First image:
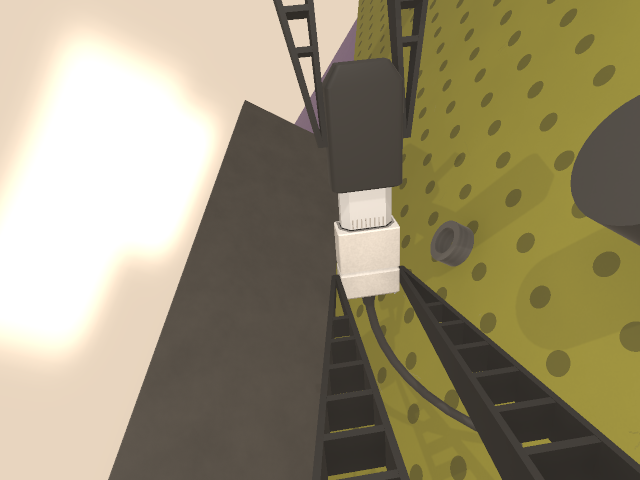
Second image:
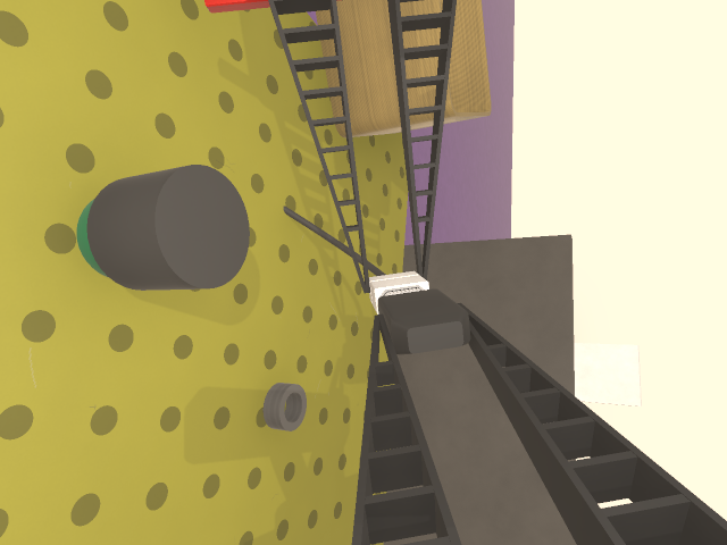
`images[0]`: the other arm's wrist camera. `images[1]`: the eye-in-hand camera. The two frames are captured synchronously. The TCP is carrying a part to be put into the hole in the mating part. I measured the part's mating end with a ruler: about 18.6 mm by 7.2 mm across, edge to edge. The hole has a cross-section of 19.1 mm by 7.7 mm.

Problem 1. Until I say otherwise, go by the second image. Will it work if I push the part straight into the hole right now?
Yes. It's lined up and straight, so guide it straight in.
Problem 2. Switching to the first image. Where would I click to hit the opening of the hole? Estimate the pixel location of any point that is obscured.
(366, 224)
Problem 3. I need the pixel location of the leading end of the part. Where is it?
(366, 223)
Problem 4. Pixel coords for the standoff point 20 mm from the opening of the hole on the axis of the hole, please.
(364, 172)
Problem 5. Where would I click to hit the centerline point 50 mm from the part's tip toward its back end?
(361, 81)
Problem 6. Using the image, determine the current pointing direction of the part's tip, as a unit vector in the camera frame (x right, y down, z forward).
[0.08, 0.87, 0.48]
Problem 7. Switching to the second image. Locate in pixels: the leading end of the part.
(403, 298)
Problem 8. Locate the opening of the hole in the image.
(403, 298)
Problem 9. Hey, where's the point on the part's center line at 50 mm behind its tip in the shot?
(431, 332)
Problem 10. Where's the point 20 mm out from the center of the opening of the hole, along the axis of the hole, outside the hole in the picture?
(412, 309)
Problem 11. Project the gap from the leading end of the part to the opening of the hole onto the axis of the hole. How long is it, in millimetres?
0.1 mm
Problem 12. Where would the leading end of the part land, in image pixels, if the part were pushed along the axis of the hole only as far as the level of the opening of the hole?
(403, 298)
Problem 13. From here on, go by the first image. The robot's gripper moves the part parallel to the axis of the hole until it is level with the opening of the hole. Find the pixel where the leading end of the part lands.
(366, 224)
